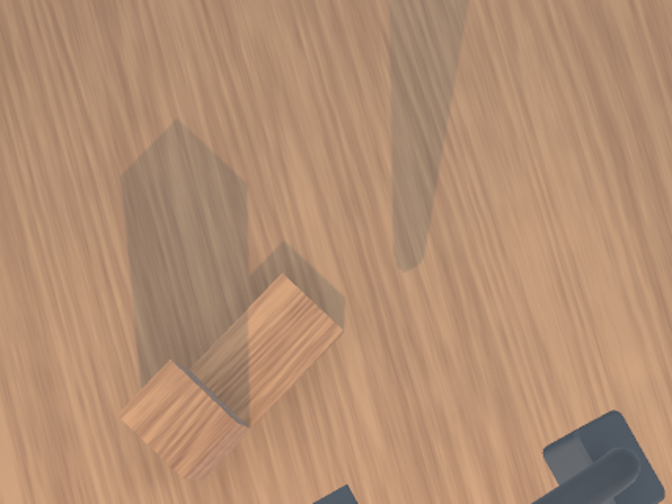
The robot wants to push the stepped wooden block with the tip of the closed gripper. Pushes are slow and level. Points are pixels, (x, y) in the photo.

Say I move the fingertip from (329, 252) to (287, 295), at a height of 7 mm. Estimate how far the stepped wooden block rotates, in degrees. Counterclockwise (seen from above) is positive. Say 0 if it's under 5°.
0
